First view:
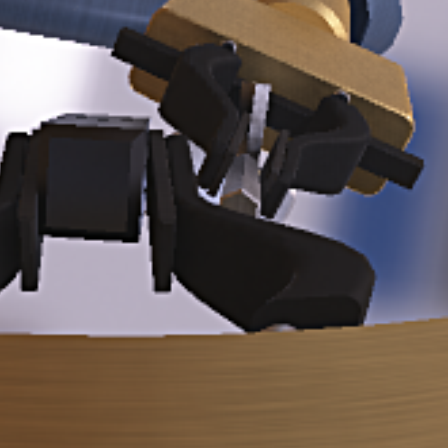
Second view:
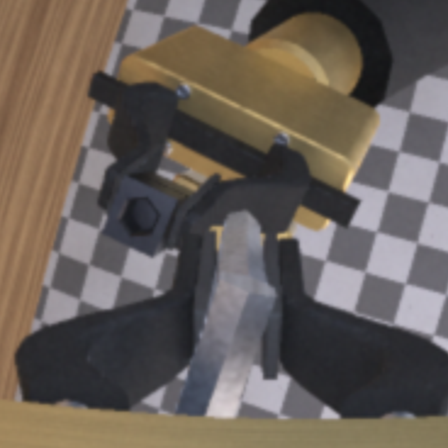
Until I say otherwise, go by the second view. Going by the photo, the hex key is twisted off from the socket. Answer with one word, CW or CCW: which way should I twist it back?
CW

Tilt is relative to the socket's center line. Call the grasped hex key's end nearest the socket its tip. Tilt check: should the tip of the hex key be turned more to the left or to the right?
right

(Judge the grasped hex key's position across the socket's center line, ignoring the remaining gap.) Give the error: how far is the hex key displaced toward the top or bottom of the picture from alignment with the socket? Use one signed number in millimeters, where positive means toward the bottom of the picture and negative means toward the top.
+1.3 mm

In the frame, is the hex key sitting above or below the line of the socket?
Below

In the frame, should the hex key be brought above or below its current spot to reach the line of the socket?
Above

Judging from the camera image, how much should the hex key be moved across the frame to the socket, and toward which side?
24.9 mm toward the left

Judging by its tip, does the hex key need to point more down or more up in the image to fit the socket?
down

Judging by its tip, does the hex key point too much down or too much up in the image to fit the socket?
up
